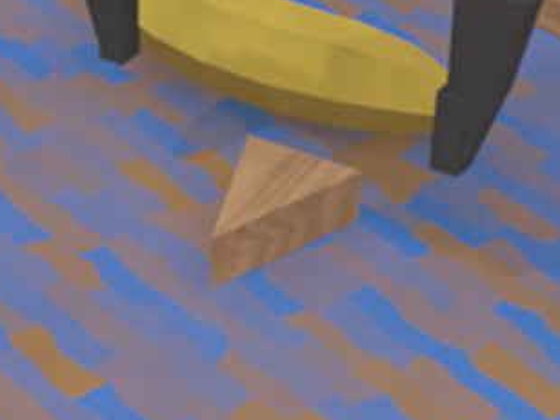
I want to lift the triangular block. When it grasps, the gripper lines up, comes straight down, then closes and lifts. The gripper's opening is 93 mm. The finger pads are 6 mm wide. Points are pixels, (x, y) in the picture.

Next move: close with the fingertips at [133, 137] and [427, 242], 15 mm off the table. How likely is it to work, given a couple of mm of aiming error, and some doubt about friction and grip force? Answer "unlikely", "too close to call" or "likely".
too close to call
